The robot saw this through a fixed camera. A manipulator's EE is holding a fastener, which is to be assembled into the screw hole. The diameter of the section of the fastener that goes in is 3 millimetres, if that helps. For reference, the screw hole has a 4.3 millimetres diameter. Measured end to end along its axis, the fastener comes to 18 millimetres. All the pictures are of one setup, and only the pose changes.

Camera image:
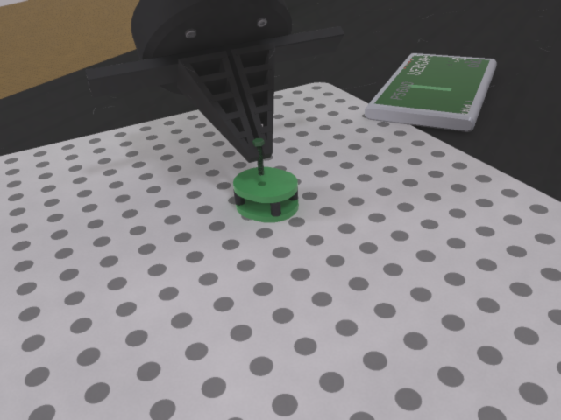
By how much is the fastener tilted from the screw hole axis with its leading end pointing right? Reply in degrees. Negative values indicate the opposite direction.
0
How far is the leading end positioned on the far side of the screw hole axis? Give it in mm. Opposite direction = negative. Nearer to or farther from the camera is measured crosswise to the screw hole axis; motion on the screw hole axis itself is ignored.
0
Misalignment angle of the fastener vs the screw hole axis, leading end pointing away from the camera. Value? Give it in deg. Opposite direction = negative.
0
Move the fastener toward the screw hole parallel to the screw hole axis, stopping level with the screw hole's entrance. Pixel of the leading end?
(262, 183)

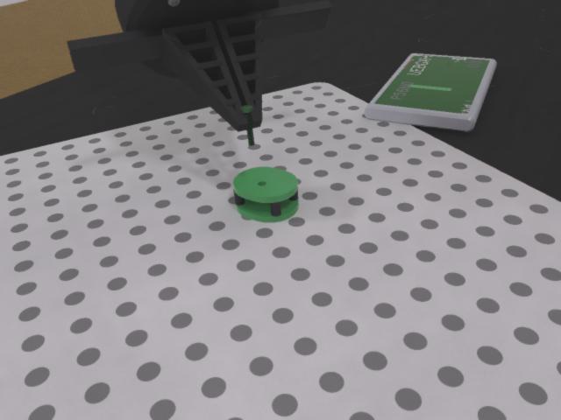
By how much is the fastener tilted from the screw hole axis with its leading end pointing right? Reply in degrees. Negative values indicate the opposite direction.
2
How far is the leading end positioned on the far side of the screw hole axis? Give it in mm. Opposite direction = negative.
-1
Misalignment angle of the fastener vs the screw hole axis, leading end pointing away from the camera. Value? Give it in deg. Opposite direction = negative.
-6
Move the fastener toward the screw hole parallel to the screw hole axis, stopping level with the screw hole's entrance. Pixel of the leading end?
(255, 185)

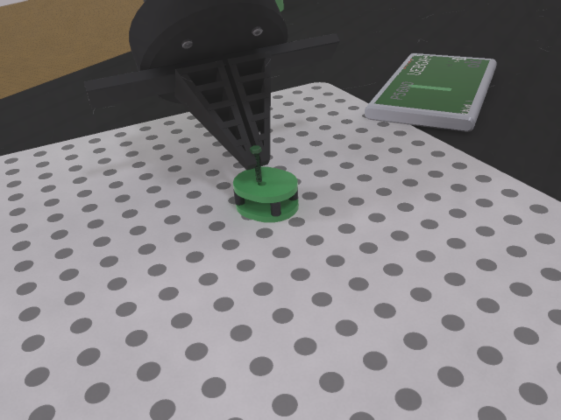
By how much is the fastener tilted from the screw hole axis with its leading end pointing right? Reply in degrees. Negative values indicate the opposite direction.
1
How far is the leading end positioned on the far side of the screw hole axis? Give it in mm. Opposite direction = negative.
0
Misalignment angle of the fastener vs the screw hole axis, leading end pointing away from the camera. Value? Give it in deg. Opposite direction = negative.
-1
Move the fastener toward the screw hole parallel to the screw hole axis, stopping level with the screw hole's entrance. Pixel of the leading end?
(259, 183)

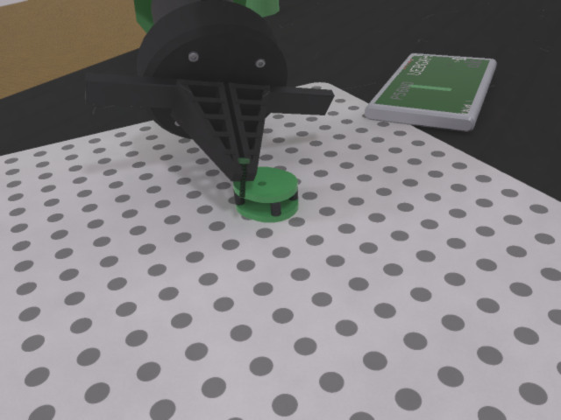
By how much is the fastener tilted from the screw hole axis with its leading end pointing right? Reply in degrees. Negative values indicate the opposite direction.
-8
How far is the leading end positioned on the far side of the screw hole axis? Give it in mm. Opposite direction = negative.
-12
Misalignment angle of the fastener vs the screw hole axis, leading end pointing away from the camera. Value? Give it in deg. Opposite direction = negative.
-20
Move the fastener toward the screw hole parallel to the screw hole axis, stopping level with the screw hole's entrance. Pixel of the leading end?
(242, 198)

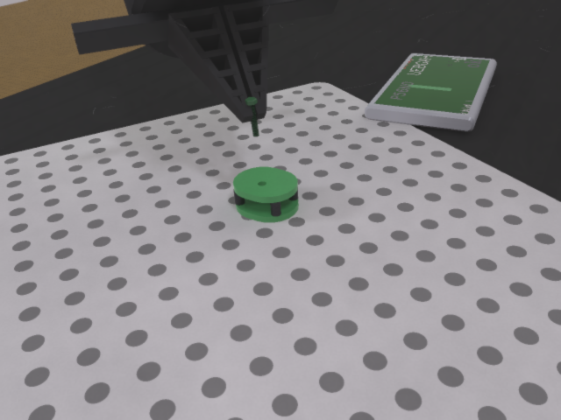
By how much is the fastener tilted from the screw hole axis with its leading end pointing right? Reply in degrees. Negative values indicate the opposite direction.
3
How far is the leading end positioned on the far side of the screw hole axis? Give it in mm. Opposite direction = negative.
2
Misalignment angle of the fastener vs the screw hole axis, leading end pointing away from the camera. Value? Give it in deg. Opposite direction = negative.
1
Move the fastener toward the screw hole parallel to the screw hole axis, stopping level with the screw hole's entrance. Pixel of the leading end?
(260, 181)

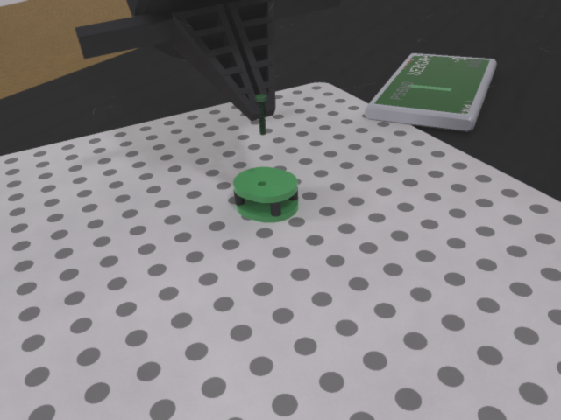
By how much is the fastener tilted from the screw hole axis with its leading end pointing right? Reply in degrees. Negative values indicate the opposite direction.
-1
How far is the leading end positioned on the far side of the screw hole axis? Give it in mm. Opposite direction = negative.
-1
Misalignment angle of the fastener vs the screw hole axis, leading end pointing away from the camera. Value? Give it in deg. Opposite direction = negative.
0
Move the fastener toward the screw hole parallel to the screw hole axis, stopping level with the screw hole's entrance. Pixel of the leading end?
(267, 184)

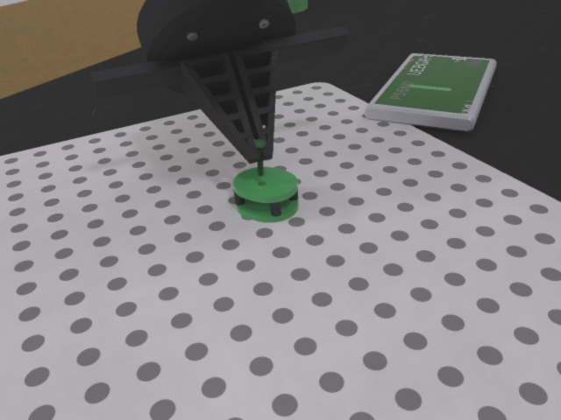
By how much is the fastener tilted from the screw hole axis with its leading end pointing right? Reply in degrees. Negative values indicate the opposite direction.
-3
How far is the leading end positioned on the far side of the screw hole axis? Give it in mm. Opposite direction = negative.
1
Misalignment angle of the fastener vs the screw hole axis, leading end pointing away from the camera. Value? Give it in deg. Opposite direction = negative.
1
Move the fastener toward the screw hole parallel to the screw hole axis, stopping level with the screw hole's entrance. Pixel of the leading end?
(261, 182)
